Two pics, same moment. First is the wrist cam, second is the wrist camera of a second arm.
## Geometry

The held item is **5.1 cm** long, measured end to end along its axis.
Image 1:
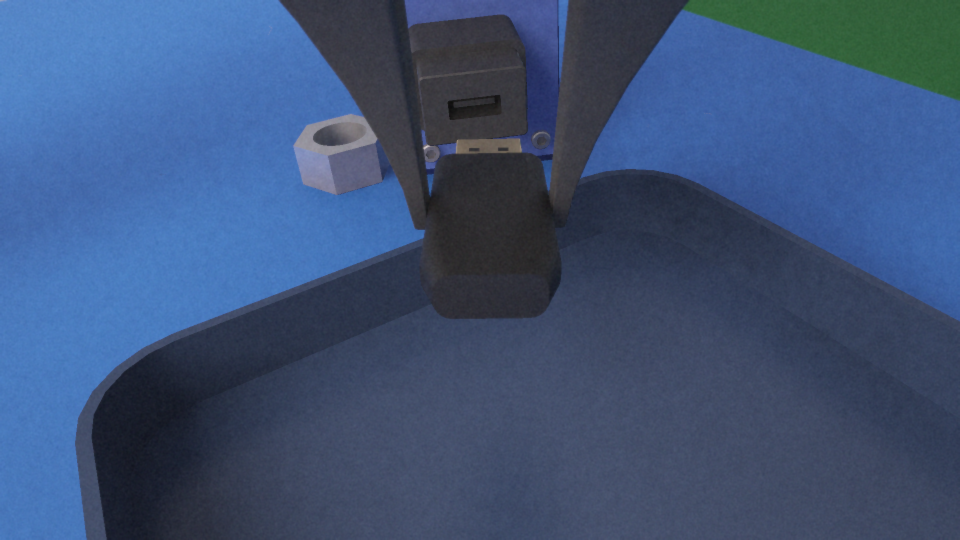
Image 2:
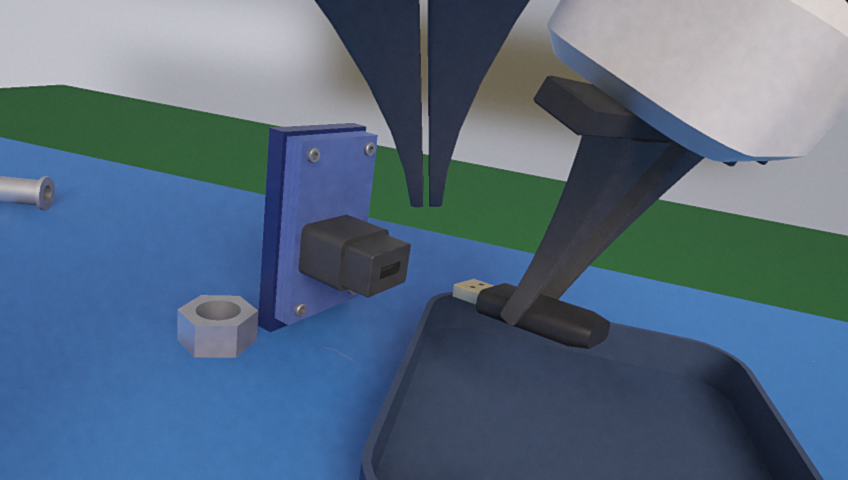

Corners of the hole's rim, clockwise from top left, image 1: (447, 100), (500, 94), (501, 114), (449, 120)

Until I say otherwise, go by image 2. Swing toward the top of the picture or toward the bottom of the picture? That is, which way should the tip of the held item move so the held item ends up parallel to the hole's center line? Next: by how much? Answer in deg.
Up, 2°

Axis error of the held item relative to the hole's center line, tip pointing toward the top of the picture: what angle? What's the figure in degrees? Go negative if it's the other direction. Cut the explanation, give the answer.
-2
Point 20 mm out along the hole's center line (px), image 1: (484, 145)

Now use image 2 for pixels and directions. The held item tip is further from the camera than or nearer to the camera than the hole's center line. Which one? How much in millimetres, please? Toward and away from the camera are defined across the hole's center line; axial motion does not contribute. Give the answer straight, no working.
Nearer, 2.3 mm
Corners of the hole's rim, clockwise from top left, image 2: (380, 268), (400, 260), (399, 272), (379, 279)
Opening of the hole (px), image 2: (390, 270)

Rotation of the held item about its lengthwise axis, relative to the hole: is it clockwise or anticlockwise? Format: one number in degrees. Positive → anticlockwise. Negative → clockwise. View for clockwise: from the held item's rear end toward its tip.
-4

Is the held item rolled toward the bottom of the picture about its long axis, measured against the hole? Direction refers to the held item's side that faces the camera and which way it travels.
No

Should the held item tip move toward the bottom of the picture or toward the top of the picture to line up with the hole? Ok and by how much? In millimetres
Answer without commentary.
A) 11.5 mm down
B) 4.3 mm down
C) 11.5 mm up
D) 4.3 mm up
B
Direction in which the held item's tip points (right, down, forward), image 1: [0.01, -0.51, 0.86]
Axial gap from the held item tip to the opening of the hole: 32.2 mm
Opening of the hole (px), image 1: (474, 107)
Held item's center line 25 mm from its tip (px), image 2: (524, 308)
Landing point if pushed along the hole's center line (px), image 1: (472, 87)

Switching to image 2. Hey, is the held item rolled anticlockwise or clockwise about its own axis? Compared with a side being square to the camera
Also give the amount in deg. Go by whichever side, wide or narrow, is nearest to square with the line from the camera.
Anticlockwise, 20°
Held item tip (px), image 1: (488, 149)
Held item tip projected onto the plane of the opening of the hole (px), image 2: (391, 258)

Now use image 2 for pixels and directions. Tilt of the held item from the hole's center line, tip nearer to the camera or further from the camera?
Further

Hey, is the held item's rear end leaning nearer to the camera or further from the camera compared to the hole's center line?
Nearer
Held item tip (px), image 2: (463, 287)
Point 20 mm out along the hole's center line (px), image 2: (432, 288)
